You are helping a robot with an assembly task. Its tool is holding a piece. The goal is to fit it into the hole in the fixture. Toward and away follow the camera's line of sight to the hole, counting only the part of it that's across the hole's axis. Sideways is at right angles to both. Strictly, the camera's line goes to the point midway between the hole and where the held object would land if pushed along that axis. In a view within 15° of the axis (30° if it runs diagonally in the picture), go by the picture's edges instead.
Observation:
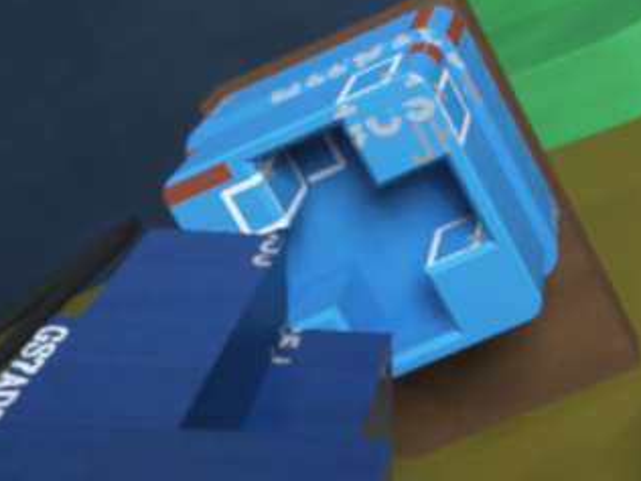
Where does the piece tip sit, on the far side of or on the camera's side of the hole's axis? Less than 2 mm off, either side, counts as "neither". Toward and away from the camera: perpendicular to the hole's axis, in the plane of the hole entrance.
camera's side
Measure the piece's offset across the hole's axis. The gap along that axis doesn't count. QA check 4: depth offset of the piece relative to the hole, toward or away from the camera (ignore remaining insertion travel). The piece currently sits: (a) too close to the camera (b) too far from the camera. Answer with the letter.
a
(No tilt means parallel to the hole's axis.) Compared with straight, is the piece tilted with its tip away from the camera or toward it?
It's tilted with its tip toward the camera.
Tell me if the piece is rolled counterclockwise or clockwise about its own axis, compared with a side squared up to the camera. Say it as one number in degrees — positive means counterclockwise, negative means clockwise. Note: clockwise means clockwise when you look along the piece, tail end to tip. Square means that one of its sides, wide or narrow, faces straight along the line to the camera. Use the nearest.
26
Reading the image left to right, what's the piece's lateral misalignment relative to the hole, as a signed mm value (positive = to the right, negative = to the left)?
-8 mm
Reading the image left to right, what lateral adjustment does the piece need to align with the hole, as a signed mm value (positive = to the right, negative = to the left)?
+8 mm
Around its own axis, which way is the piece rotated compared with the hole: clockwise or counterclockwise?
clockwise
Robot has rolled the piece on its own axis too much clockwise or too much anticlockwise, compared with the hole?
clockwise
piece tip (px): [226, 380]
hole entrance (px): [355, 251]
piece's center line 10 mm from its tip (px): [192, 443]
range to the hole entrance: 16.6 cm
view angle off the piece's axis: 40°
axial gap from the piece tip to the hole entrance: 40 mm
